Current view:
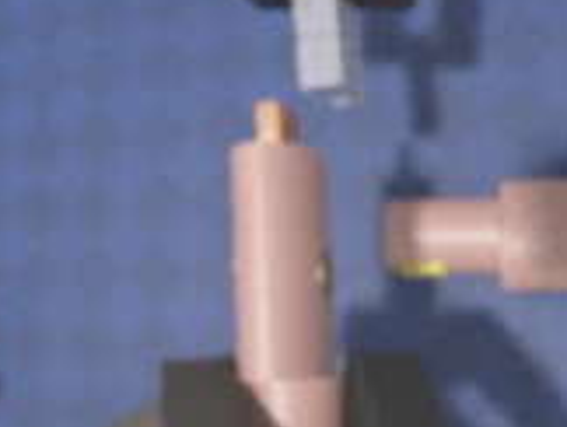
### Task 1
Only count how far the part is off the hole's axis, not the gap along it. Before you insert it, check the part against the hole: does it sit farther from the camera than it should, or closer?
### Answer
Closer
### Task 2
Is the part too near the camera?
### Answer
Yes
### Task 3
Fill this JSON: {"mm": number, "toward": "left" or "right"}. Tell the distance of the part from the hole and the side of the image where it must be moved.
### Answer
{"mm": 10.0, "toward": "right"}
